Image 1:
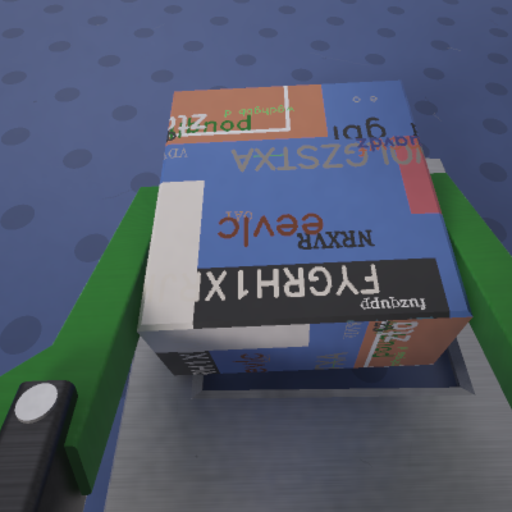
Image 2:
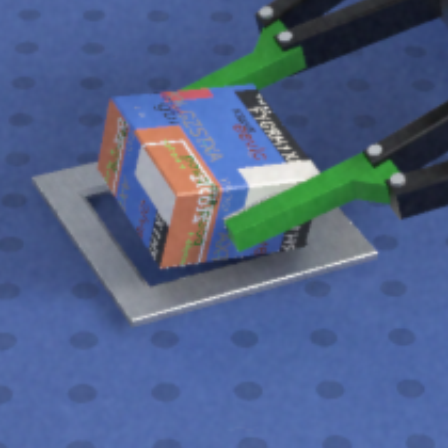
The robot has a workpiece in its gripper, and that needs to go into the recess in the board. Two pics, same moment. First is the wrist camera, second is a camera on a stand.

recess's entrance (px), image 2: (191, 217)
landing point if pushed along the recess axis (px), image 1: (292, 267)
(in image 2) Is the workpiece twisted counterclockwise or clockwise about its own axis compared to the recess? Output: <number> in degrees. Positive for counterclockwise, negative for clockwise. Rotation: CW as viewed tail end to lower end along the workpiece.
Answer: 0
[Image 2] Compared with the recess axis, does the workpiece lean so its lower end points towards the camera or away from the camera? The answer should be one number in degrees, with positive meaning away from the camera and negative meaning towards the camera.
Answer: 1
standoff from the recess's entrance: 8 mm
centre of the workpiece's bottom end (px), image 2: (199, 209)
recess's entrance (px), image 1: (320, 268)
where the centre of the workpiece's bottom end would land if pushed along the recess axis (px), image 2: (199, 228)
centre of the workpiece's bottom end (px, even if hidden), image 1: (295, 249)
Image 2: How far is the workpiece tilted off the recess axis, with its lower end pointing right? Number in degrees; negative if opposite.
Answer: -10
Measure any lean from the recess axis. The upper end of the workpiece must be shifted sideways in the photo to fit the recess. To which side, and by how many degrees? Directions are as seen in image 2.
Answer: Left, 10°
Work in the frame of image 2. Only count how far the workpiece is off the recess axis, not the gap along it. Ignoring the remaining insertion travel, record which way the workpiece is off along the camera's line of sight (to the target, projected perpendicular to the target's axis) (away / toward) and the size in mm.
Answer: Toward, 6 mm
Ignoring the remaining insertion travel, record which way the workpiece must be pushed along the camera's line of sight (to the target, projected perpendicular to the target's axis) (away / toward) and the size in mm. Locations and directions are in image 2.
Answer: Away, 6 mm
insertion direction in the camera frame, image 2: [-0.08, 0.77, 0.63]
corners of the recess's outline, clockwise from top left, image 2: (84, 193), (229, 157), (300, 242), (149, 283)
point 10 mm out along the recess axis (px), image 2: (191, 192)
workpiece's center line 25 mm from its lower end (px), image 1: (294, 193)
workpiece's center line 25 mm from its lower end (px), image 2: (214, 148)
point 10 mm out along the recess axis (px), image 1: (324, 244)
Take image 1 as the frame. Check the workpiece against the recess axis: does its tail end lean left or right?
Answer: left
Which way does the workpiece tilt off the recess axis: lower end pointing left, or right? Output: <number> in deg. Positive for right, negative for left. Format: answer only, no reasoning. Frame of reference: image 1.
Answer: 3
